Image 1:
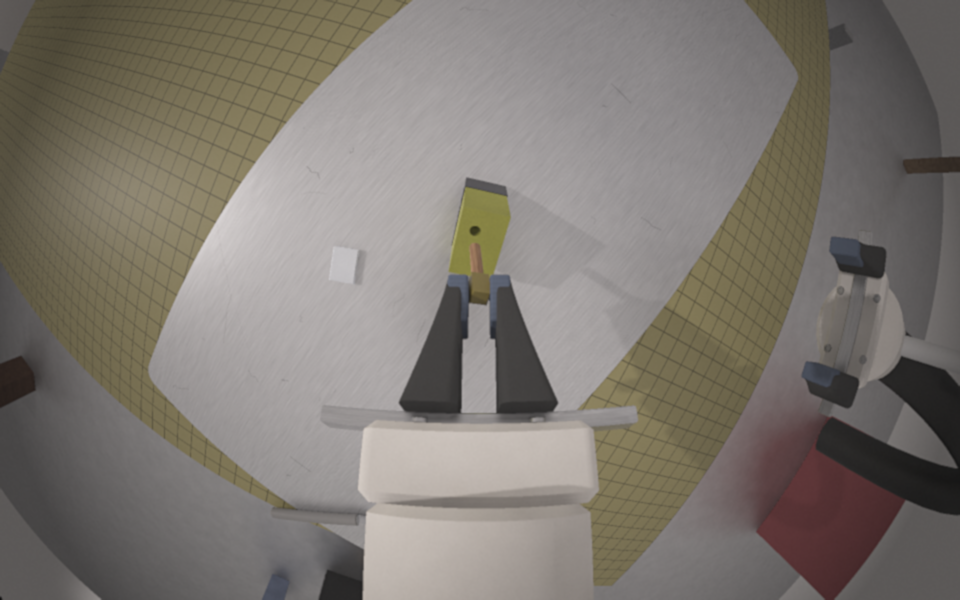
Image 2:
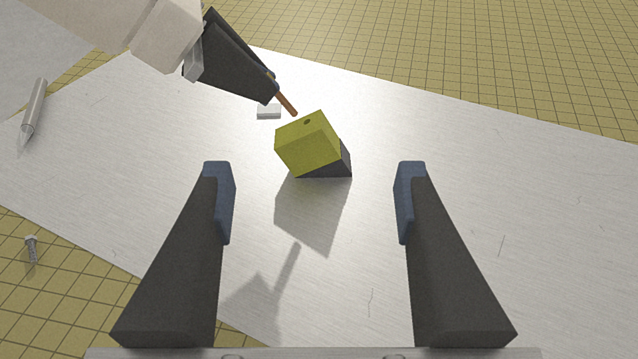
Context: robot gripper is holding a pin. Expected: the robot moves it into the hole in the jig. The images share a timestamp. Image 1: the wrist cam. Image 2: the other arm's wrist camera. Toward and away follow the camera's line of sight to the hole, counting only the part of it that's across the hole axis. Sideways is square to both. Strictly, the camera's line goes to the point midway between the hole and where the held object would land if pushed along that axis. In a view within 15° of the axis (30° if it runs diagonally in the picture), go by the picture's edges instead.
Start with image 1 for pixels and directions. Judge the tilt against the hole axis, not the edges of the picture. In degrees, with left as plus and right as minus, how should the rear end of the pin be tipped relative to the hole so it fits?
+4°
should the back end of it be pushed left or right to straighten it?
left
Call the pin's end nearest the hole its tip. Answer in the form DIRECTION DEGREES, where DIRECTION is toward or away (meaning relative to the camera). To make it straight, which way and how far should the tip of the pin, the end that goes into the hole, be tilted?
away 5
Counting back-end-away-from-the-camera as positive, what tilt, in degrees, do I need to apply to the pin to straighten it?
-5 degrees
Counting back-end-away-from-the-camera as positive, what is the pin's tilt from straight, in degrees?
5 degrees
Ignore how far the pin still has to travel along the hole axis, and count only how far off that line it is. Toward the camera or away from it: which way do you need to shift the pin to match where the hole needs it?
Toward
